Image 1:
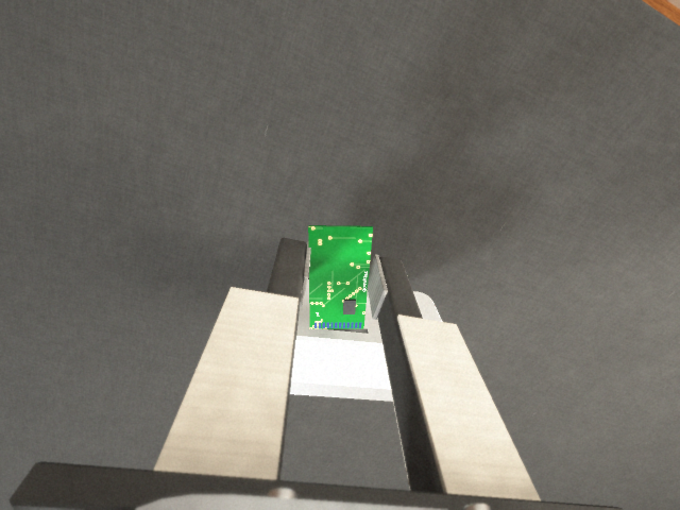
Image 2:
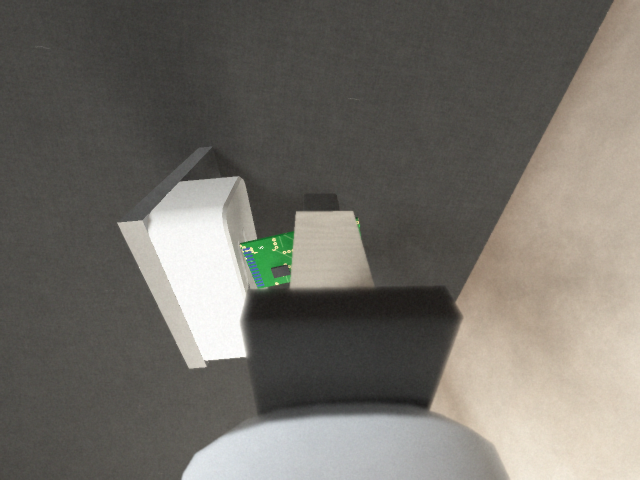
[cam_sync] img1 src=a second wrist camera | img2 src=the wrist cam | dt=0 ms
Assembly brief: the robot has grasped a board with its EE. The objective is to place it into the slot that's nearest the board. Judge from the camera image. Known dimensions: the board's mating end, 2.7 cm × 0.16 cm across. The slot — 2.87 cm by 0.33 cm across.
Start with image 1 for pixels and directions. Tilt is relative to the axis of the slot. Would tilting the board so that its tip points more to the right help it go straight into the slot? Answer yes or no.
no
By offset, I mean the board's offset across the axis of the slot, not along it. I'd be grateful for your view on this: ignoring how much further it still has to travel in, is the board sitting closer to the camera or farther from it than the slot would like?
closer
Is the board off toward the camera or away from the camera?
toward the camera
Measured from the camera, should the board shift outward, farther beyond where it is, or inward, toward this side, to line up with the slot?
Outward
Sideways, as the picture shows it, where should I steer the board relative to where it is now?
Further right
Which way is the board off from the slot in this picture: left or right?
left
